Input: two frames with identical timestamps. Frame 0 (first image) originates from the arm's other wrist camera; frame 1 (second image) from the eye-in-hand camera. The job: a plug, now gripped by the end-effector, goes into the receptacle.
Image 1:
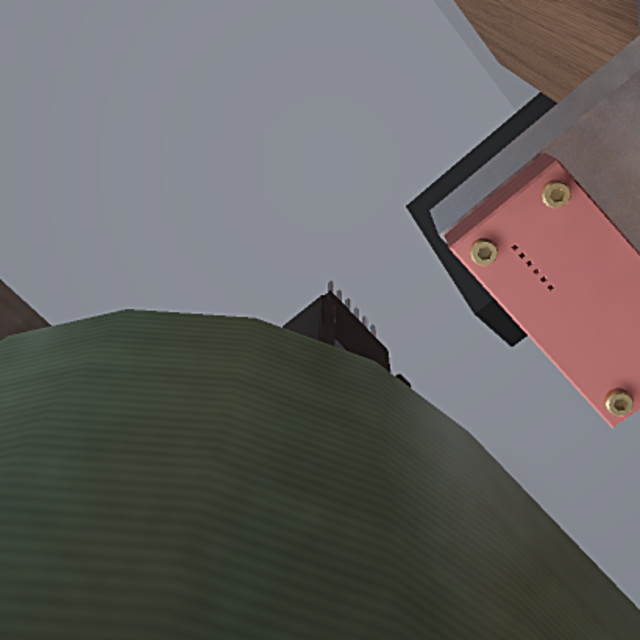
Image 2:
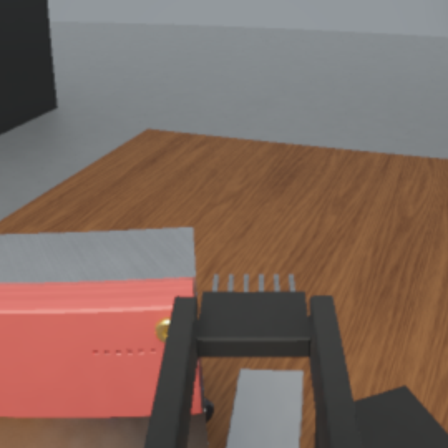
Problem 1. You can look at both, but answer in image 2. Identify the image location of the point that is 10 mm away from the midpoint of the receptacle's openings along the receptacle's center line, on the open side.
[121, 380]

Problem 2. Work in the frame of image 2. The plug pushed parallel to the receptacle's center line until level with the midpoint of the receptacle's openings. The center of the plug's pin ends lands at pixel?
[241, 221]

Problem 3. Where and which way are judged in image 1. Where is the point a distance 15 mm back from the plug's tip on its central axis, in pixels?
[352, 347]

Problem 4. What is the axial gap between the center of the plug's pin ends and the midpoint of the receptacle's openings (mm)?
21.8 mm

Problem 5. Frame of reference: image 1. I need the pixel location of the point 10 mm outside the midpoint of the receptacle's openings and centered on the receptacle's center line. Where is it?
[545, 283]

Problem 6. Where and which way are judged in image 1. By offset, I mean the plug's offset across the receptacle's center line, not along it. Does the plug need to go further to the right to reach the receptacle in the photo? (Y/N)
Y

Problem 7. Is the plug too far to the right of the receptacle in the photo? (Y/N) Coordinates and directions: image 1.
N

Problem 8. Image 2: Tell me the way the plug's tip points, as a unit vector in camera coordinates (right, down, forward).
[0.03, -0.25, 0.97]

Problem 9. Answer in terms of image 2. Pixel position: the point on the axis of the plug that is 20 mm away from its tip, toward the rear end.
[253, 344]

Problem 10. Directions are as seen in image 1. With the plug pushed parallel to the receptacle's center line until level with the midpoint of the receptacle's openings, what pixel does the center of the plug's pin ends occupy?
[356, 267]

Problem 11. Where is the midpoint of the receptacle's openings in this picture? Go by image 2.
[124, 352]

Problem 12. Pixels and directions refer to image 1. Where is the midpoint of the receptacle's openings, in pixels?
[533, 267]

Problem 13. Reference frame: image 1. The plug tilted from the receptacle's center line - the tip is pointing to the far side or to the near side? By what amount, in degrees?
Near side, 6°

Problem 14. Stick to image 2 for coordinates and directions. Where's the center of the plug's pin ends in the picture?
[253, 276]

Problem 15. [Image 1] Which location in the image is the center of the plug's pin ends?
[352, 304]

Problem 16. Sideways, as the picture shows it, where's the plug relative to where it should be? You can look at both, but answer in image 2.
Too far right
